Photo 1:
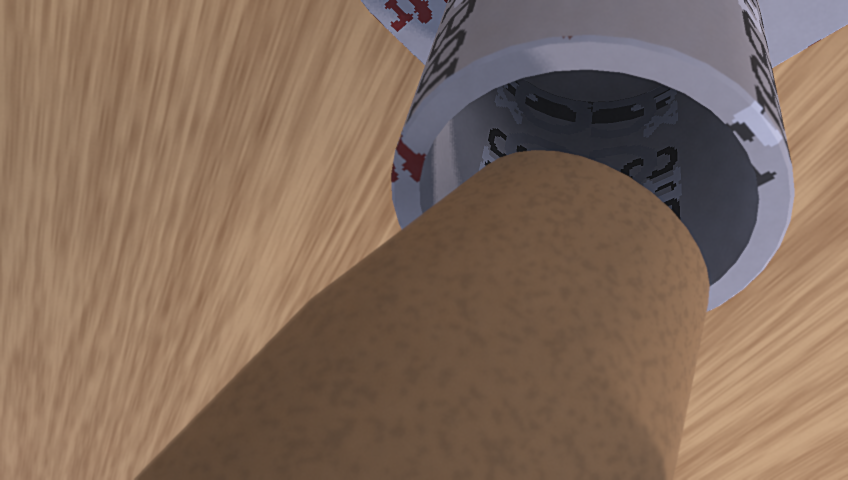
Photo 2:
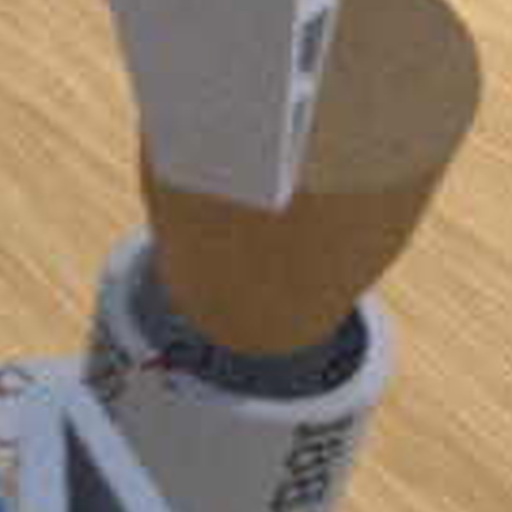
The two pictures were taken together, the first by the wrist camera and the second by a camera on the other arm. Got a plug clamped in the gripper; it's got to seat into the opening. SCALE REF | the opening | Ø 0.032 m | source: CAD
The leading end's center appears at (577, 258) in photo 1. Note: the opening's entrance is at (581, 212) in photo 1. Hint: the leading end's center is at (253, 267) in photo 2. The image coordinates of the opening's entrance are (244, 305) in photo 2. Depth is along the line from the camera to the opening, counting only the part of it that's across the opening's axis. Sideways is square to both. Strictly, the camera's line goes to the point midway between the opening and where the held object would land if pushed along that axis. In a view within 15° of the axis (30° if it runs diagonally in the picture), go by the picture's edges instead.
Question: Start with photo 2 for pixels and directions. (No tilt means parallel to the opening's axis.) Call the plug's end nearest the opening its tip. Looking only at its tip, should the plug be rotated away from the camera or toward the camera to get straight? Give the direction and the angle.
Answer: Toward the camera, 21°
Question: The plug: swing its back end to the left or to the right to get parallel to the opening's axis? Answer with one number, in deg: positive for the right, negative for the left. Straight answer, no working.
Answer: 1
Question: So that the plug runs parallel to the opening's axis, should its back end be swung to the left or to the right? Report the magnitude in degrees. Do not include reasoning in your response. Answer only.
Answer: 1 degree right
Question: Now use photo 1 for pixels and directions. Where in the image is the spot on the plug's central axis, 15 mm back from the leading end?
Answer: (499, 379)
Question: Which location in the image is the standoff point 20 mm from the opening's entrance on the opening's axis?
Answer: (567, 379)
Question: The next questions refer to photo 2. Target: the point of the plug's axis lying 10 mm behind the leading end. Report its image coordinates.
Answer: (263, 226)
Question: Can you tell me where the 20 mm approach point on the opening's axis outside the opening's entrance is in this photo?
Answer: (278, 183)
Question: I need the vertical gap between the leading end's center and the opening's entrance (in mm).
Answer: 6
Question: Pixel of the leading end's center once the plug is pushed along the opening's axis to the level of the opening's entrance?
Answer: (243, 305)
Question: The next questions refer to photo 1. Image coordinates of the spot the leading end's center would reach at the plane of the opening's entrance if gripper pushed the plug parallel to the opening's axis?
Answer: (581, 211)
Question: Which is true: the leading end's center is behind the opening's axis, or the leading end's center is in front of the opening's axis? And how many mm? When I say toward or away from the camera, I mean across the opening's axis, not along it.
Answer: 0 mm
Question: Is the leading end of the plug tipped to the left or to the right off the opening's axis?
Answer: right
